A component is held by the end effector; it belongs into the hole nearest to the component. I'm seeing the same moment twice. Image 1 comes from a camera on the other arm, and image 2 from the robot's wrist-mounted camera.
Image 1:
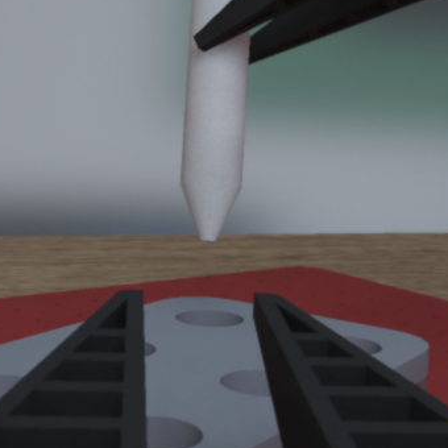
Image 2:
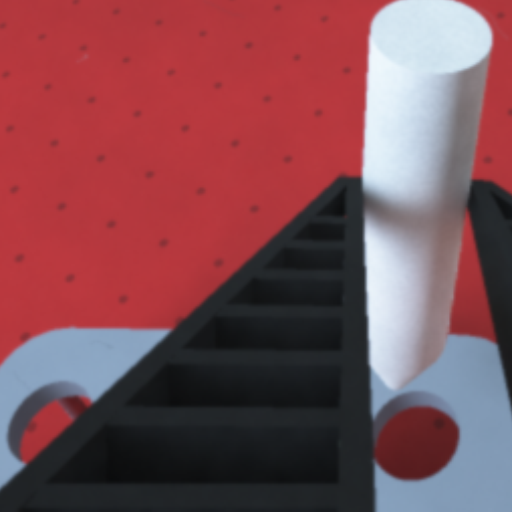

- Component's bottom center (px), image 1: x=207, y=241
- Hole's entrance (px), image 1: x=209, y=318
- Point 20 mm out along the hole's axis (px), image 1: x=212, y=252
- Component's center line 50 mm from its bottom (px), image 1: x=217, y=79
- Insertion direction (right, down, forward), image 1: [-0.04, 1.00, 0.07]
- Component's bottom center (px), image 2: x=396, y=379
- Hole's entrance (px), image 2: x=414, y=434
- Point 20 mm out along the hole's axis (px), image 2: x=400, y=394
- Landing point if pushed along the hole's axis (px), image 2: x=412, y=428
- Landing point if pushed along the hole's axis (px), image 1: x=204, y=317
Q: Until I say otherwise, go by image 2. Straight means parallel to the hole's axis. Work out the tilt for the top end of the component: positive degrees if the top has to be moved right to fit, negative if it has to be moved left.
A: -13°
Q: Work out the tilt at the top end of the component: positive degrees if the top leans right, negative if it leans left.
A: +13°
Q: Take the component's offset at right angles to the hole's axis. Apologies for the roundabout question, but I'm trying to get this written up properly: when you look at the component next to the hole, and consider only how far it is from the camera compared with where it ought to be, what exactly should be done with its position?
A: Move it closer to the camera
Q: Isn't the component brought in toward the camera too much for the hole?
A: No
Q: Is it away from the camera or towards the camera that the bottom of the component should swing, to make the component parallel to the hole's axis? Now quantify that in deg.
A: Away, 1 deg
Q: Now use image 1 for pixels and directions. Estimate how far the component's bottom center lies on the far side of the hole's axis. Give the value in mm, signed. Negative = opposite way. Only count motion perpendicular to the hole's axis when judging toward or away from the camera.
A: 0.3
